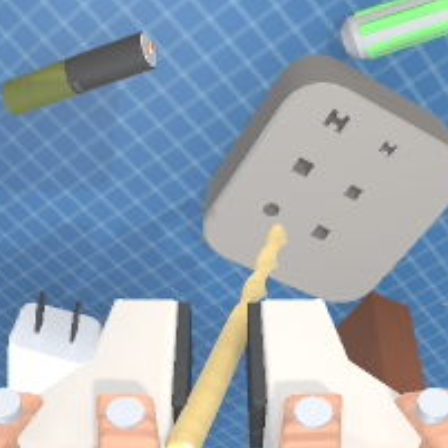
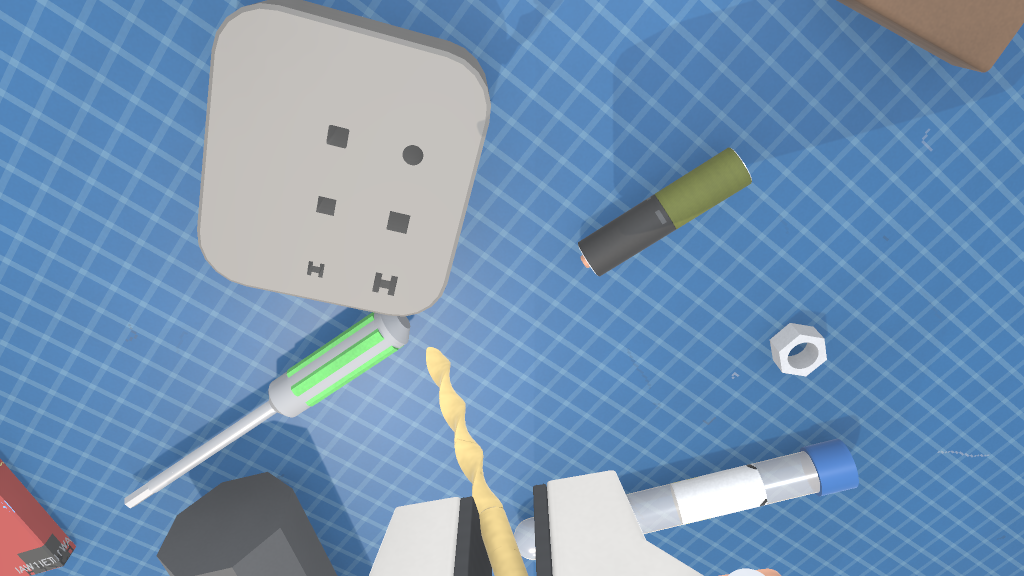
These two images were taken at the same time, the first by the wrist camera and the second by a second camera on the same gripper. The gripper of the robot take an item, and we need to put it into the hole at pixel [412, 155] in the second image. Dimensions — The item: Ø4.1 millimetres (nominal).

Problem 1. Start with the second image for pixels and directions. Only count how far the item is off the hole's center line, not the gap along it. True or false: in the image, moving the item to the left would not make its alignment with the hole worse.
True

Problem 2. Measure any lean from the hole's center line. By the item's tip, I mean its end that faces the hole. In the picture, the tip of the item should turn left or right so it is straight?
right

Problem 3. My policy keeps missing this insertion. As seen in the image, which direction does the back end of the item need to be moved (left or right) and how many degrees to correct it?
Left, 16 degrees

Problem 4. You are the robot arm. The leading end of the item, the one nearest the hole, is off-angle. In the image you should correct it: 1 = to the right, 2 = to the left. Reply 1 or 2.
1

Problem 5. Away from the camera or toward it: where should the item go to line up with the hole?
Toward it

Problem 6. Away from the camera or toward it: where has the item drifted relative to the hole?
Away from it

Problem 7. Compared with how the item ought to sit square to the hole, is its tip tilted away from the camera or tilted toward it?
Toward it

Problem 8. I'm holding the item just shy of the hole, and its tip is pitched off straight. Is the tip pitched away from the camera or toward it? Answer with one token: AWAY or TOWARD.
TOWARD
